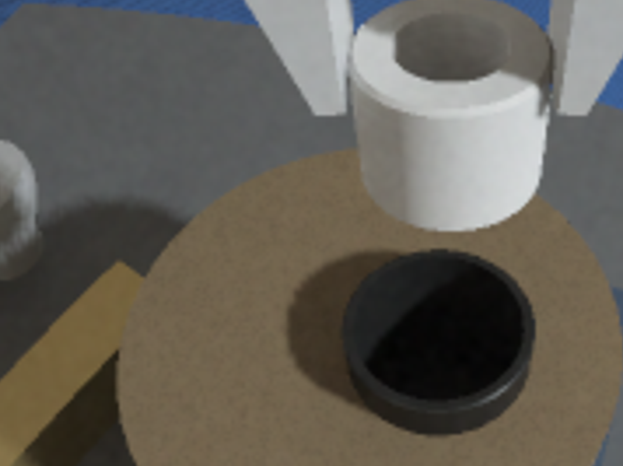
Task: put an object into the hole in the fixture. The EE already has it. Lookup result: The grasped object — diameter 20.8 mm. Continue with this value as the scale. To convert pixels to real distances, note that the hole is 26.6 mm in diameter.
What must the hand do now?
It's lined up and straight, so guide it straight in.
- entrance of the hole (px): (438, 324)
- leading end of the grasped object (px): (451, 163)
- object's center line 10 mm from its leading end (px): (451, 100)
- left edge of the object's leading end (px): (361, 165)
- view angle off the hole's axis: 32°
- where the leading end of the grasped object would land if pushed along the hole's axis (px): (450, 328)
